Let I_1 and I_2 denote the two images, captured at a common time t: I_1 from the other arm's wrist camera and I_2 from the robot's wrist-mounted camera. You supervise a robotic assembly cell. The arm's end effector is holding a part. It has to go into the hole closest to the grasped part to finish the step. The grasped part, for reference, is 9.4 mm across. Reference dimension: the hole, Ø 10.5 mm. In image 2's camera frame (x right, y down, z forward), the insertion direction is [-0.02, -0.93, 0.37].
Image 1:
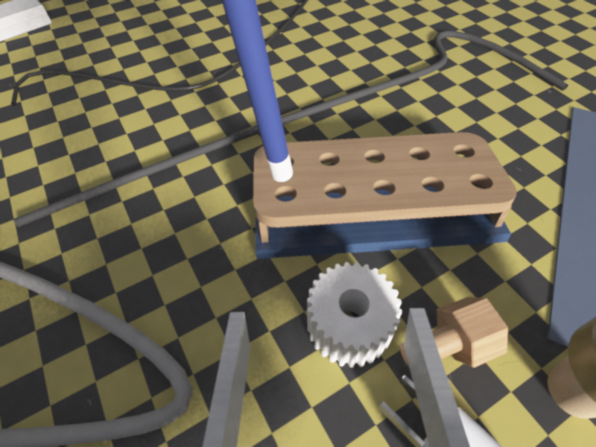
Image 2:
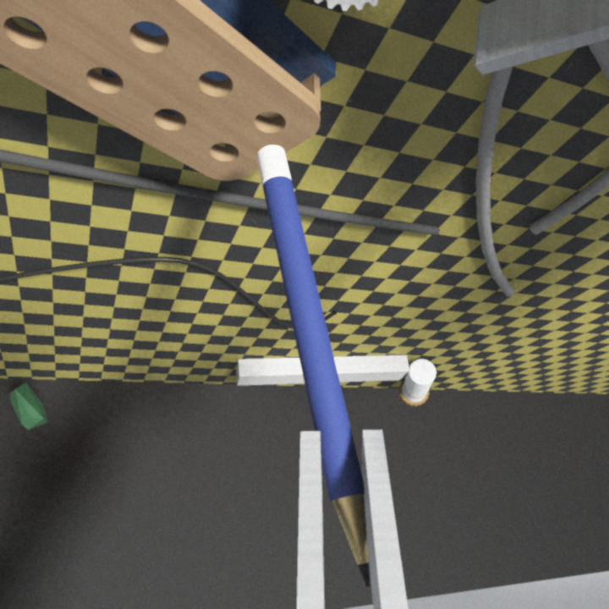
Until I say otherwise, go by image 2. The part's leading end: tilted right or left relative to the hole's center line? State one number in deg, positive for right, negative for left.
-10.8
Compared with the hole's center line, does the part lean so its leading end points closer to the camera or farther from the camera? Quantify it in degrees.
farther, 1.9 deg
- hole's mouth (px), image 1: [285, 193]
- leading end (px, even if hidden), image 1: [282, 174]
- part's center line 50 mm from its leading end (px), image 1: [259, 81]
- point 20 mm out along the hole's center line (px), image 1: [283, 160]
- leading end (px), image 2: [270, 152]
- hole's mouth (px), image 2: [270, 122]
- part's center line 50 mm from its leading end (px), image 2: [301, 289]
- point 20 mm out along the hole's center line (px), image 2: [269, 173]
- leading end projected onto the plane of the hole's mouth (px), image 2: [270, 125]
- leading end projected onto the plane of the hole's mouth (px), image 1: [283, 192]
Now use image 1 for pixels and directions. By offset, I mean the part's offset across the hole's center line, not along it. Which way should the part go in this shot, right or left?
It should go right.
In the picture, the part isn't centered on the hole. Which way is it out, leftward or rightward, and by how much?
Leftward, 0.9 mm
